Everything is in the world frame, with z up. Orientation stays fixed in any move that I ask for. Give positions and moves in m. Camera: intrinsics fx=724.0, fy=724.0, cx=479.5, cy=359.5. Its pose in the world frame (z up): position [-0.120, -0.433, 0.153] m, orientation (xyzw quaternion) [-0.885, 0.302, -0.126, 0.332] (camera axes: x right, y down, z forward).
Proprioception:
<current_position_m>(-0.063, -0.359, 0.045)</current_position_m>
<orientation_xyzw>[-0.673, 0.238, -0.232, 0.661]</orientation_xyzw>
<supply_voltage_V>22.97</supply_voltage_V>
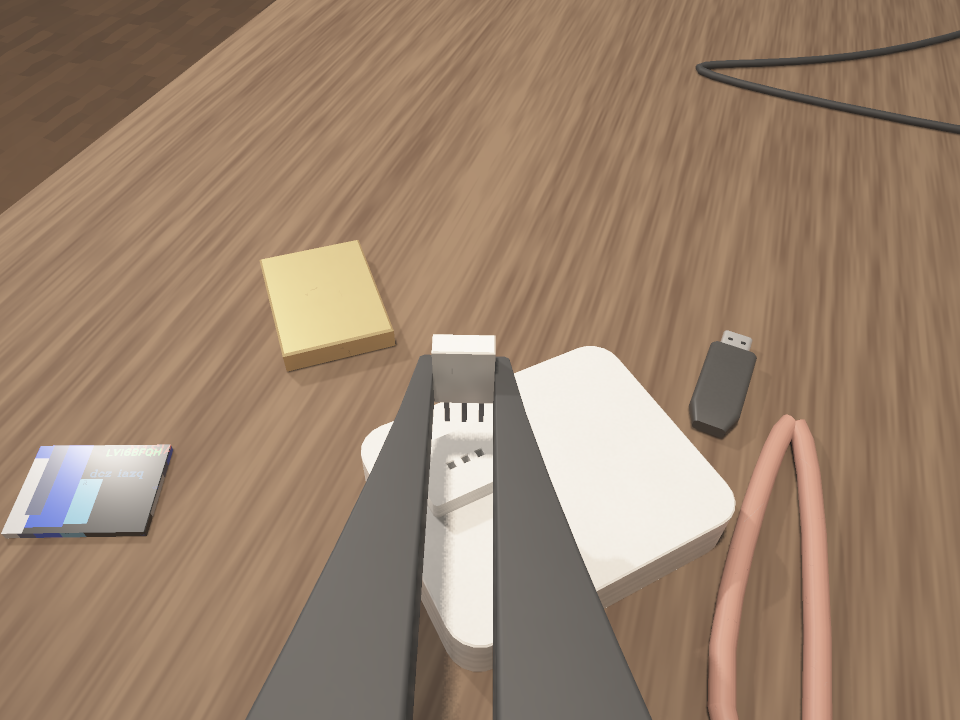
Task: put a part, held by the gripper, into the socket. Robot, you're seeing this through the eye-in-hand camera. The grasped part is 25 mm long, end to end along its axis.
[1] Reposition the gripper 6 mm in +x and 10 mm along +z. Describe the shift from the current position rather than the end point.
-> (0.006, 0.000, 0.010)

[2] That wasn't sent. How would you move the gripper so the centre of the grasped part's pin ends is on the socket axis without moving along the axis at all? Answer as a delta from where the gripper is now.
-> (0.000, -0.001, 0.000)
